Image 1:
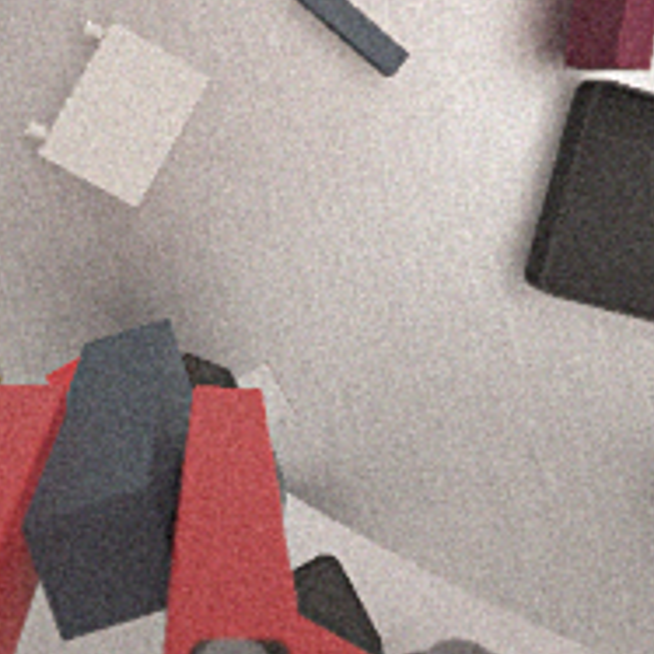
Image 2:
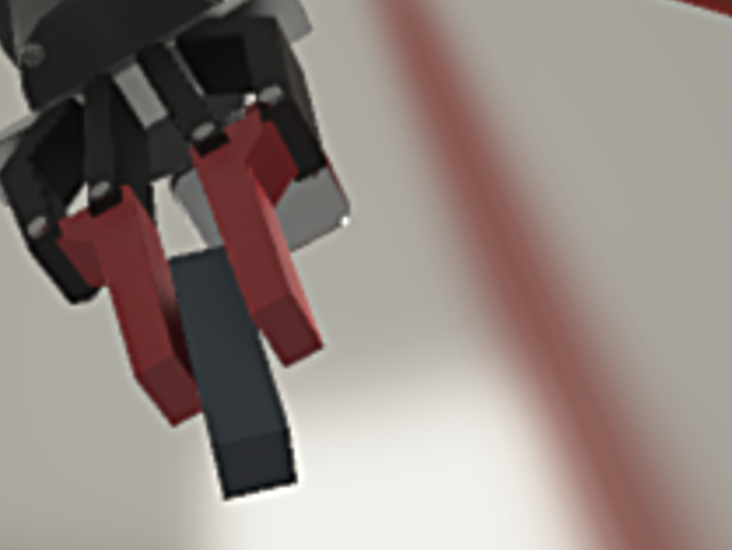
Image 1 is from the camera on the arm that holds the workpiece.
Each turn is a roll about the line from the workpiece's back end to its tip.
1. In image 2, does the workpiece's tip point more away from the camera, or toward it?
Toward
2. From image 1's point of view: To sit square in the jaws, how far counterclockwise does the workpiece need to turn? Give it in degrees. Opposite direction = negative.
-18
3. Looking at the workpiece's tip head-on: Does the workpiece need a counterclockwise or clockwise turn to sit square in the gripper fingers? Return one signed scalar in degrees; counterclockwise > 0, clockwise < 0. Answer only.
18
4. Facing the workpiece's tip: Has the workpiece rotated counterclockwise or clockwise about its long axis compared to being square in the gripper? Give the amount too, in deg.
18° clockwise
